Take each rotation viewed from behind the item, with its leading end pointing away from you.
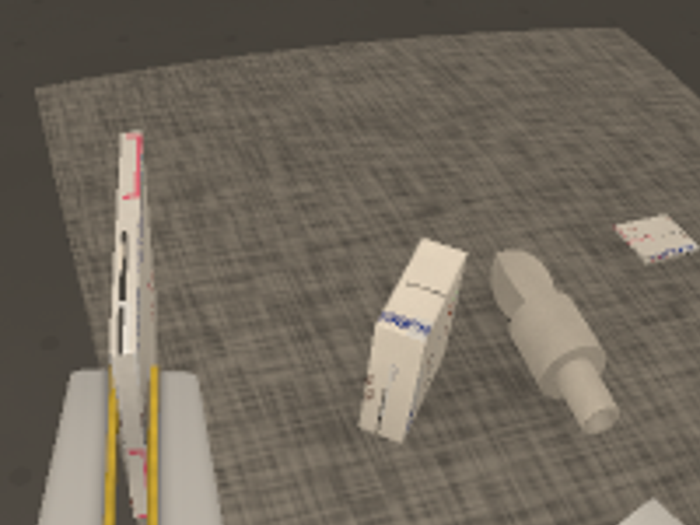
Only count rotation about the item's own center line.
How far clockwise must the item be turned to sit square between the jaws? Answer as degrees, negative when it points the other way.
5.4

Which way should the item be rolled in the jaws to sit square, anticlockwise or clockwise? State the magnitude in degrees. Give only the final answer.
5.4 degrees clockwise
